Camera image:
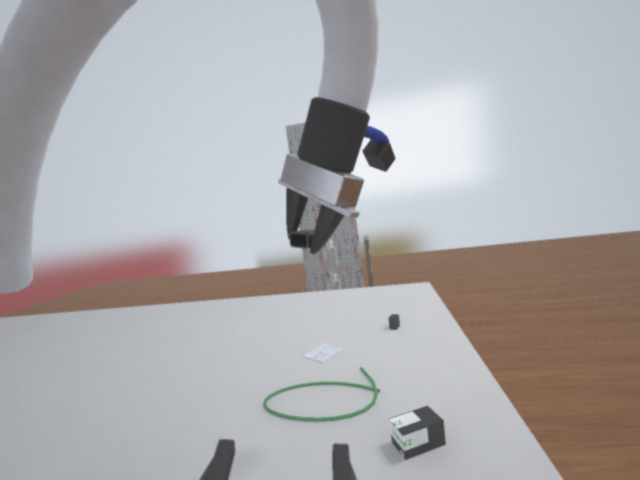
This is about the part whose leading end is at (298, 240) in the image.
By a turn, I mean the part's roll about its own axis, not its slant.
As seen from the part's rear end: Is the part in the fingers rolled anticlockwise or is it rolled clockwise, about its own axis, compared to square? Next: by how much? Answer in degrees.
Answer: 20° clockwise

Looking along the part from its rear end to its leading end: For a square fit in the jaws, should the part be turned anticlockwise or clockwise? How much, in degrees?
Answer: 20° anticlockwise

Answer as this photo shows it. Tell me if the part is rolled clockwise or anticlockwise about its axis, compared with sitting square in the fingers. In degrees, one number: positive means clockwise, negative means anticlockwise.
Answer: -20

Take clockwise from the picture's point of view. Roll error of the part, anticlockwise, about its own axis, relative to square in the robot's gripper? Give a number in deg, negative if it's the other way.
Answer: 20
